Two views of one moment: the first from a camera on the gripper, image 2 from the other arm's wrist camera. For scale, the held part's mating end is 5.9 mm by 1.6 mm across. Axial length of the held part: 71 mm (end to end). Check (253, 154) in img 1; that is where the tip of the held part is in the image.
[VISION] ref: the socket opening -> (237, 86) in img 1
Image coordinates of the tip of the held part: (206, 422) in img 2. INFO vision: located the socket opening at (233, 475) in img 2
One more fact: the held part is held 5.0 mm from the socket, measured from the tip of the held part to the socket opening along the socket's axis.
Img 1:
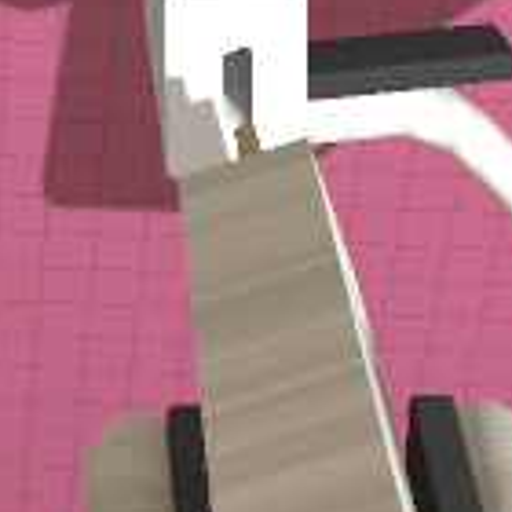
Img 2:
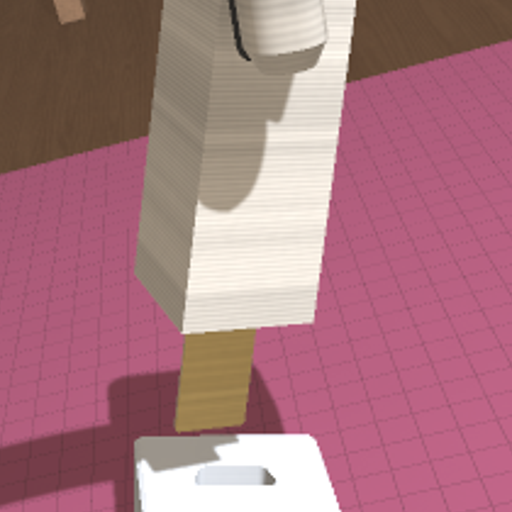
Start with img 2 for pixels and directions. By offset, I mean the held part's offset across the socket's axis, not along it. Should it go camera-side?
No.
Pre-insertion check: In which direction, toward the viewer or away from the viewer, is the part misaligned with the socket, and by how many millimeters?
Toward the viewer, 1 mm
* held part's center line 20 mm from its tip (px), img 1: (283, 313)
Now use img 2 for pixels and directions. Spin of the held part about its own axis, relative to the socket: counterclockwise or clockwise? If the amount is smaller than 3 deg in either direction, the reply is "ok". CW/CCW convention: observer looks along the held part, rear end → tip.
counterclockwise
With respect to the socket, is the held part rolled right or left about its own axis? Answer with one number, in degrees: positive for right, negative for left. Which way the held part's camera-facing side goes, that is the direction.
17.5
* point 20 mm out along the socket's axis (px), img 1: (274, 256)
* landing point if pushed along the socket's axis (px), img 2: (204, 480)
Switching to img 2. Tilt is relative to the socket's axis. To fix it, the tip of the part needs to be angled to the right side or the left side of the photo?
It needs to be angled to the right side.
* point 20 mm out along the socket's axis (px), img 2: (239, 240)
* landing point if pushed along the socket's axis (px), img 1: (244, 115)
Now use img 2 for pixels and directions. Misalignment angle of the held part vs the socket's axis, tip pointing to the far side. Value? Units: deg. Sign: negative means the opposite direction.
-3.0
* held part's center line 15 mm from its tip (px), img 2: (227, 241)
